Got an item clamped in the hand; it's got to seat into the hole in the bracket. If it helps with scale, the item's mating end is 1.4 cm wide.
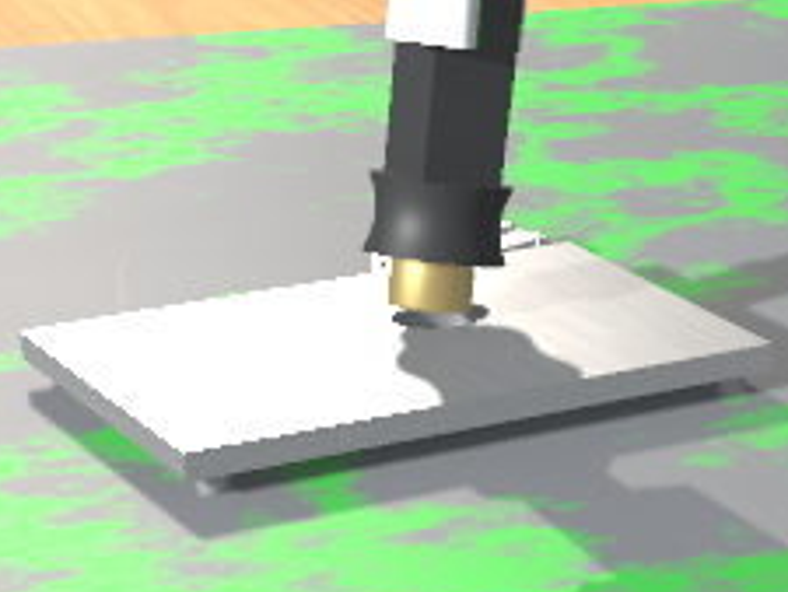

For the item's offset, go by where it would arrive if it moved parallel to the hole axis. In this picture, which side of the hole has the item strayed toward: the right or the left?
It has strayed toward the left.
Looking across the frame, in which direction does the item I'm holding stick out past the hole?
To the left.
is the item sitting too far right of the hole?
no
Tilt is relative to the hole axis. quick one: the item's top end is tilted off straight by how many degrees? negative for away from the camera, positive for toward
-10°
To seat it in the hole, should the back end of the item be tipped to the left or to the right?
left
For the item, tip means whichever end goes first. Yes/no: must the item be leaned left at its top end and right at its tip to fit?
yes
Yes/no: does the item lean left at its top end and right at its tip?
no
